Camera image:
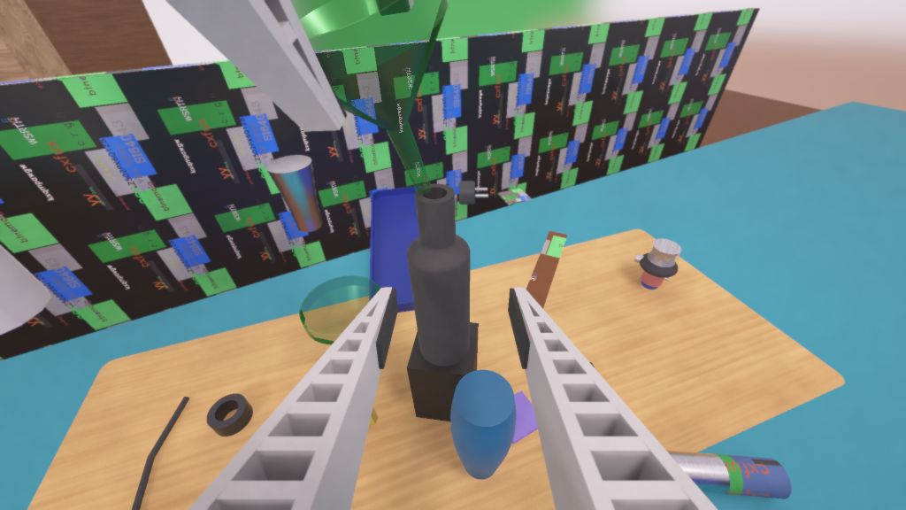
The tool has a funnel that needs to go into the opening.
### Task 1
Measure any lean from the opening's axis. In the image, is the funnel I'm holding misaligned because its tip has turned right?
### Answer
Yes
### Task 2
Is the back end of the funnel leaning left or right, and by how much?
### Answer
Left, 13°
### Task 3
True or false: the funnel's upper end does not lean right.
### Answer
true
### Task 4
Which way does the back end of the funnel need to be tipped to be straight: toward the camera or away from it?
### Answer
The back end needs to be tipped away from the camera.
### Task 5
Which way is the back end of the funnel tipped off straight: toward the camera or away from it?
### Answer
The back end is tipped toward the camera.
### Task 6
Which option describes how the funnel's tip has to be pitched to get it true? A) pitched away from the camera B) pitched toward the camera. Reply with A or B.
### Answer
B
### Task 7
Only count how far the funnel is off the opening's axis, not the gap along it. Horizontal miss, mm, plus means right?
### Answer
-5 mm
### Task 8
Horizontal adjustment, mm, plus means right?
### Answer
5 mm
